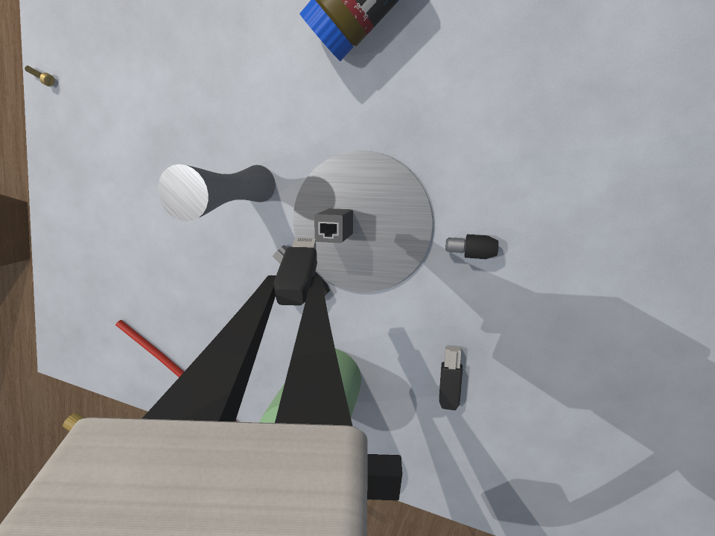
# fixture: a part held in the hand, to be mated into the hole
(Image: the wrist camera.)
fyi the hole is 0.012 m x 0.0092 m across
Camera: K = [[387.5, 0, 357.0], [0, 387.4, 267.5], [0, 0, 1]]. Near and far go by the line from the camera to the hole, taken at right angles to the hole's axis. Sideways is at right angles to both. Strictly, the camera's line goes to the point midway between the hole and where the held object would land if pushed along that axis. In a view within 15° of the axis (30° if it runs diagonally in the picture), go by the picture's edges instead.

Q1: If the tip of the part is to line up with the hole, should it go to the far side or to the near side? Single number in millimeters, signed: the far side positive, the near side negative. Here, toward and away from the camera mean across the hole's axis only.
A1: 1.1
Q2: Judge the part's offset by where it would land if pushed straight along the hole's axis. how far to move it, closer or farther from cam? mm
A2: farther, 1.1 mm
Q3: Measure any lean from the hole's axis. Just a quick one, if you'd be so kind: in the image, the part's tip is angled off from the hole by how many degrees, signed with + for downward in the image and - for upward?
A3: -19°
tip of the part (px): x=305, y=243
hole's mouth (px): x=328, y=228
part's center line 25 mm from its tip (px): x=298, y=266
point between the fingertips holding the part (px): x=295, y=279
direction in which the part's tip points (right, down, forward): [0.03, -0.52, 0.85]
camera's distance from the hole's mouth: 26.7 cm
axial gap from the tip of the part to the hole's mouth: 49.5 mm
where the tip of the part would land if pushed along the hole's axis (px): x=330, y=228
